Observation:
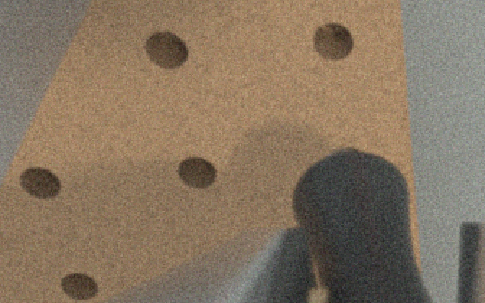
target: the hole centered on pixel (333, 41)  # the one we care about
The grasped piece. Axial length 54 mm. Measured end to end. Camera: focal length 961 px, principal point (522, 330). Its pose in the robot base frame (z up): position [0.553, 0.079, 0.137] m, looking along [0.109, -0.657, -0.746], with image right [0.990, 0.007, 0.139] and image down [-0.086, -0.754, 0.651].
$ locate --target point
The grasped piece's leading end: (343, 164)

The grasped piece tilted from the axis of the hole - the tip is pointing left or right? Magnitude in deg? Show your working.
Tip at (343, 164)
20 mm back along its center line: (364, 254)
If it were straight, that would be at (343, 257)
The difference has a component of 21.0 px right
At about 9.05 px/mm, that's 21.0 / 9.05 = 2.3 mm
Its back end leans asin(2.3 / 20) = 7° that way, so its tip points left
=> Left, 7°
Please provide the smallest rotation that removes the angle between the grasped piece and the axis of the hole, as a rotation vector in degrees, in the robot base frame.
[0, -7, 0]
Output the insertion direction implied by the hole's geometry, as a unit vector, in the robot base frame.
[0.00, 0.00, -1.00]
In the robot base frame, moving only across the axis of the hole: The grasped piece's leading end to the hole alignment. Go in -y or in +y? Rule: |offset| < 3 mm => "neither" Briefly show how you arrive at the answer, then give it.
Move right ≈ -1.4 mm, along [0.99, -0.12, 0.00]
Move away from the camera ≈ -8.0 mm, along [-0.12, -0.99, 0.00]
y: -1.4 × -0.12 + -8.0 × -0.99 = 8.1 mm
=> +y
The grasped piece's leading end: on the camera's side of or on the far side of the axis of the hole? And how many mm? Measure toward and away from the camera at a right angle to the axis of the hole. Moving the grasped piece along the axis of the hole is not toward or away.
Far side, 8.0 mm
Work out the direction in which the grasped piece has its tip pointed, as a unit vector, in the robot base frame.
[-0.12, 0.00, -0.99]
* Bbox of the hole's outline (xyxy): [312, 22, 353, 60]
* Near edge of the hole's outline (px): (333, 22)
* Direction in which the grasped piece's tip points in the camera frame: [-0.25, -0.63, 0.73]
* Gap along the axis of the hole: 18.6 mm
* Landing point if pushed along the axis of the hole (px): (343, 95)
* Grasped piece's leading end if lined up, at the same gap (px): (332, 107)
